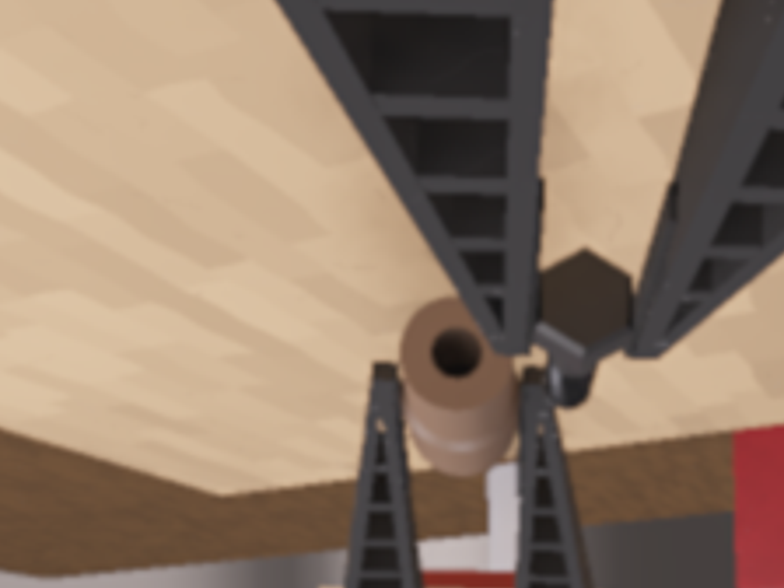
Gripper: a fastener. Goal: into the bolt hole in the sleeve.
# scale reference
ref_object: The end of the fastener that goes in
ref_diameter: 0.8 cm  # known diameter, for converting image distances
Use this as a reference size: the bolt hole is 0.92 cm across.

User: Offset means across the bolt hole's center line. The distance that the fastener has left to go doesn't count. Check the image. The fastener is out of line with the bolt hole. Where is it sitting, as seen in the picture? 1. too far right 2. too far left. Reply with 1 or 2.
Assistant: 1
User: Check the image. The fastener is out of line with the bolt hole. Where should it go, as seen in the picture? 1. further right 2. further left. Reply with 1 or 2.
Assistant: 2
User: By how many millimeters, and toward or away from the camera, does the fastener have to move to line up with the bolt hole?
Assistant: 12.0 mm away from the camera.
